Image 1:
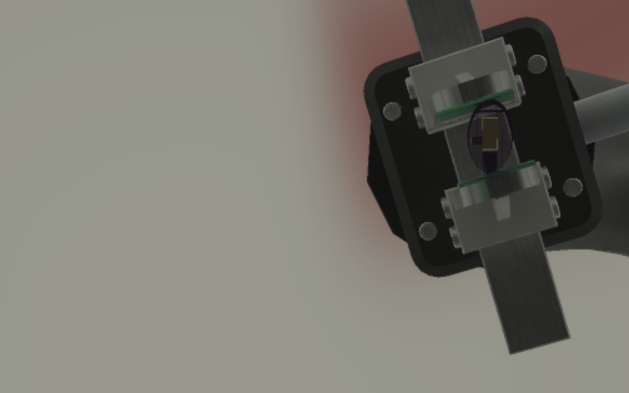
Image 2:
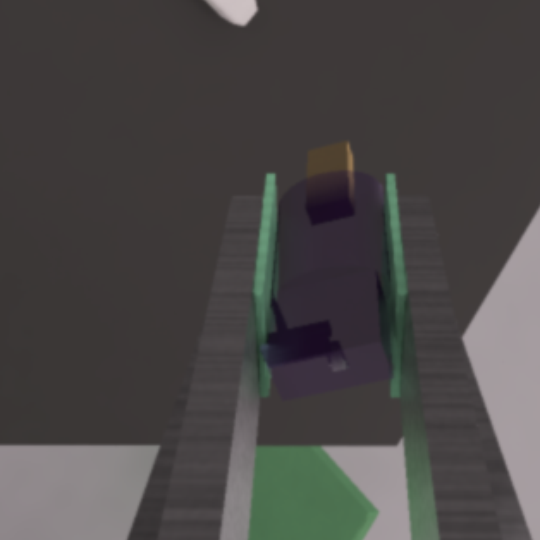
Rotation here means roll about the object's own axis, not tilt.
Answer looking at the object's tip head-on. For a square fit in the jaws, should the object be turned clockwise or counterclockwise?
counterclockwise
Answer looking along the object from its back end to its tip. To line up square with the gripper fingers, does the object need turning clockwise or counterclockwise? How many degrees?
clockwise, 17°
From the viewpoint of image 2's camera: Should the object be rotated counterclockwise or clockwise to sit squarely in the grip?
clockwise
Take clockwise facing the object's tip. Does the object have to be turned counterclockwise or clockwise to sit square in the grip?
counterclockwise
